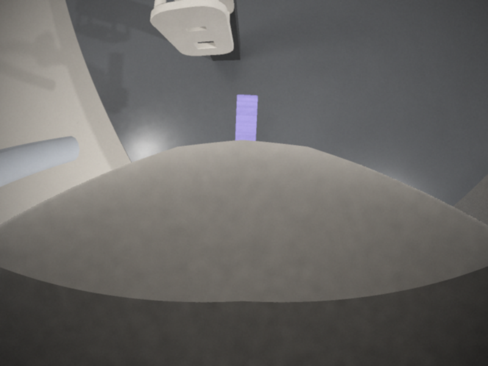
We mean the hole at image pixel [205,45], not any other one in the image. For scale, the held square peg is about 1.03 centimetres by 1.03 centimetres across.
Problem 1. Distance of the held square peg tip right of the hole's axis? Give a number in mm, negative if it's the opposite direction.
23.2

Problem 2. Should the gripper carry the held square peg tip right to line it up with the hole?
No

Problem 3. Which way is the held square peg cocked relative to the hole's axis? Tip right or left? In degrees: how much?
Right, 2°

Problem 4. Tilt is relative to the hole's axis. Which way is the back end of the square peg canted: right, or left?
It's canted left.

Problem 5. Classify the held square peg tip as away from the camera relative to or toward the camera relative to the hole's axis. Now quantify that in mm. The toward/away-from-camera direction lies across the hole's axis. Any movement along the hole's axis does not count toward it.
Toward, 11.6 mm

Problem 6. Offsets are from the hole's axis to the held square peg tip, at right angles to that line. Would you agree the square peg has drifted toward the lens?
Yes

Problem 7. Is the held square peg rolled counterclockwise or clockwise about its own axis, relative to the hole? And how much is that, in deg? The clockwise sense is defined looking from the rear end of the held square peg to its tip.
Clockwise, 1°

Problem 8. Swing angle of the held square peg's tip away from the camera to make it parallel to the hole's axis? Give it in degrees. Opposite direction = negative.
1

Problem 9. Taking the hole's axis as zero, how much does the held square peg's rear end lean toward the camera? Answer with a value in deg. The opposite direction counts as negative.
-1

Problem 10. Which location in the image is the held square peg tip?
[247, 95]

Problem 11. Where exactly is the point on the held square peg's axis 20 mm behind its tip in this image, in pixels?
[245, 133]

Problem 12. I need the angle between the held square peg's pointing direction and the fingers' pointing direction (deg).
91°

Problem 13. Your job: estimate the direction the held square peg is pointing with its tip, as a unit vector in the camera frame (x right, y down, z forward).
[0.04, -0.96, -0.28]

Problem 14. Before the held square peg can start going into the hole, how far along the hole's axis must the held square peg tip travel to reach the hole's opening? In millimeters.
33.1 mm

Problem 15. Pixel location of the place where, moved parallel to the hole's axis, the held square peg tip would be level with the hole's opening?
[247, 37]

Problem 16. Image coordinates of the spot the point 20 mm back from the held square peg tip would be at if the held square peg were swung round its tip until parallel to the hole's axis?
[247, 133]

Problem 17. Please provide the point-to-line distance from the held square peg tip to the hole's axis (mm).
25.9 mm
